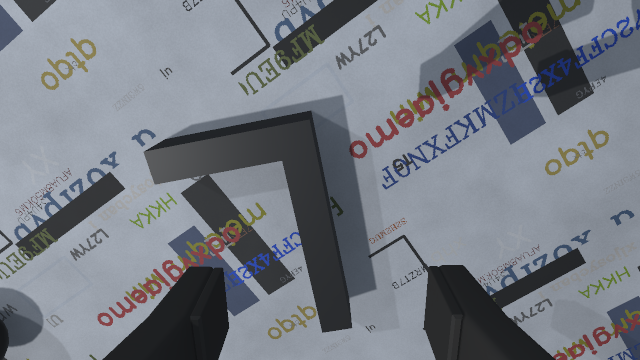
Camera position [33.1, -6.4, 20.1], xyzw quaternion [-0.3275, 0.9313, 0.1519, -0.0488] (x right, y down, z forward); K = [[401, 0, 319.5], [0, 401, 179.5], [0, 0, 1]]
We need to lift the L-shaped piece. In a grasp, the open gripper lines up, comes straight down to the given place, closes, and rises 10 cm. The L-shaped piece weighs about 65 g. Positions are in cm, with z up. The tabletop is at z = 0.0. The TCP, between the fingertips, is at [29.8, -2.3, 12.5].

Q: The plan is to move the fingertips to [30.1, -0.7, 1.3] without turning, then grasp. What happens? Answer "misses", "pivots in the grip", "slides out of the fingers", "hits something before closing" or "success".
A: success

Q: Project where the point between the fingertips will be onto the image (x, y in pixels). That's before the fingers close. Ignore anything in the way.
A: [298, 180]

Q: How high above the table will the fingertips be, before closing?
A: 1.3 cm
